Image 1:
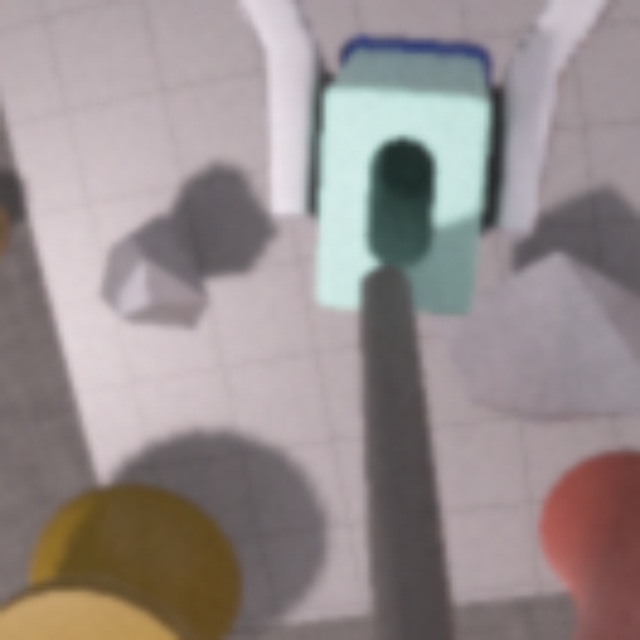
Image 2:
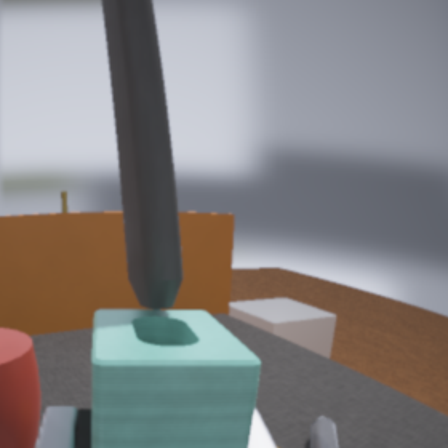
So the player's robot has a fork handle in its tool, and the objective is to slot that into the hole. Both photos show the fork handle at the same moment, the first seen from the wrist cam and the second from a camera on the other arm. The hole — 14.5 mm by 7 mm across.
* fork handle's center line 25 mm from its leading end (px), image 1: (397, 415)
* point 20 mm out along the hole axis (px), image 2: (166, 158)
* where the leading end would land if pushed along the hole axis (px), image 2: (155, 310)
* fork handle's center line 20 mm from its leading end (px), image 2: (144, 168)
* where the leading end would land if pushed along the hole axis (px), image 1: (388, 306)
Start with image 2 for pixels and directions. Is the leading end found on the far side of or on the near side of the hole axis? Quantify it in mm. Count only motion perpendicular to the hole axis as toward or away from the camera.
far side, 11 mm
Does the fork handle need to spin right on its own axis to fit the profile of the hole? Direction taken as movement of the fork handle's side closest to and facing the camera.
no
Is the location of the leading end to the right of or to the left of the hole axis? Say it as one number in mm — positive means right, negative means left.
-1
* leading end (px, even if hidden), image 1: (388, 307)
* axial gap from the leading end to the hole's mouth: 1 mm
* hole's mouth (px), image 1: (400, 203)
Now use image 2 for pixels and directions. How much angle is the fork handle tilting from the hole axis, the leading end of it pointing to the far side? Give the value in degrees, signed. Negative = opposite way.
-4.3
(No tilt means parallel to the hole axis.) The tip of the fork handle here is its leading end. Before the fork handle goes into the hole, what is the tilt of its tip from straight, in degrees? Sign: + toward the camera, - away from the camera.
+4.3°
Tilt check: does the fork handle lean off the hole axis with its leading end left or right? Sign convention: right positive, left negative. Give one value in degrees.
5.5
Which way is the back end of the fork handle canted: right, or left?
It's canted left.
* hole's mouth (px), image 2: (163, 329)
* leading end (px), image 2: (156, 306)
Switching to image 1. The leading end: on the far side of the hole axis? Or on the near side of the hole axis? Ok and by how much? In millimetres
far side, 11 mm
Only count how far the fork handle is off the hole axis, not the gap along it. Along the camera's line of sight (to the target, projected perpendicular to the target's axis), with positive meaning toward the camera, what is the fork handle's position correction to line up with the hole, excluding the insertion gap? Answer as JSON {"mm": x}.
{"mm": 11}
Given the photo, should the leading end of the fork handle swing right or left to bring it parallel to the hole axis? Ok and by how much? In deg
right, 5.2 degrees
